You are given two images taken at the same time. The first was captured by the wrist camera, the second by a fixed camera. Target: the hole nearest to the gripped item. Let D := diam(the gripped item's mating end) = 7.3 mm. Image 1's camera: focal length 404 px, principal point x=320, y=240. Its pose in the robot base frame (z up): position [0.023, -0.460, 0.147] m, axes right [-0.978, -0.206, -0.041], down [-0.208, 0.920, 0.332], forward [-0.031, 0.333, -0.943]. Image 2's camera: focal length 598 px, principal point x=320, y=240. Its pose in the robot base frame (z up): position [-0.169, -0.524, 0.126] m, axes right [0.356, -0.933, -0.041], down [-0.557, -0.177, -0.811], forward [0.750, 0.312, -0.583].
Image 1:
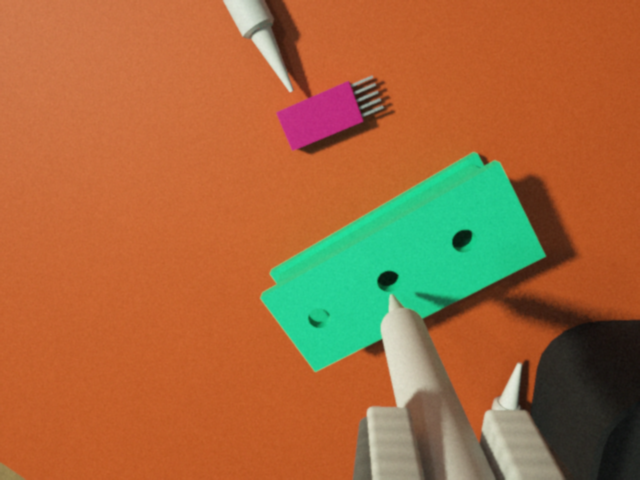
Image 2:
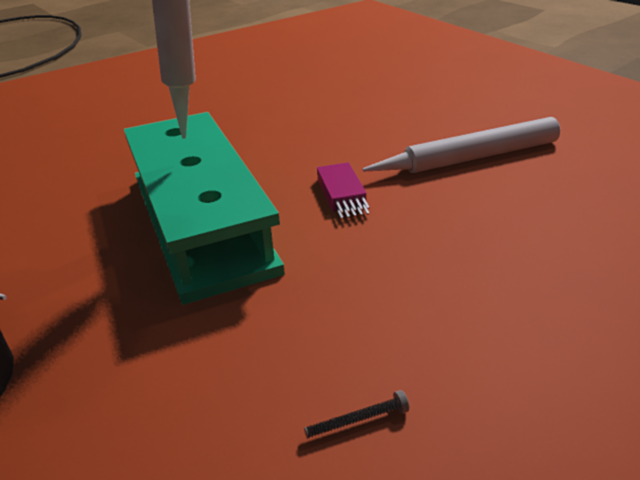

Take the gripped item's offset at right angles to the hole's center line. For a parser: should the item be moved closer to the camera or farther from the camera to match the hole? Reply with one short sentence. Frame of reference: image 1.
It should be moved closer to the camera.
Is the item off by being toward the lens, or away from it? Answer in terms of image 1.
Away from the lens, 0.7 mm.
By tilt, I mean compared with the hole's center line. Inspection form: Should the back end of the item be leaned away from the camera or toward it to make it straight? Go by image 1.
The back end should be leaned 4.8° away from the camera.
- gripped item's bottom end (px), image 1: x=392, y=296
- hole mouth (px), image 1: x=388, y=281
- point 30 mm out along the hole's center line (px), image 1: x=402, y=330
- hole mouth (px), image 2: x=190, y=161
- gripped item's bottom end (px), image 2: x=184, y=137
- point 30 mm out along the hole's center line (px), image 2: x=175, y=81
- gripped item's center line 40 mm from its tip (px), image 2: x=172, y=22
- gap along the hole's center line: 9.3 mm
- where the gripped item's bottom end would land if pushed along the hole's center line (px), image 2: x=188, y=161
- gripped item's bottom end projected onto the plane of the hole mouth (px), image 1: x=388, y=283
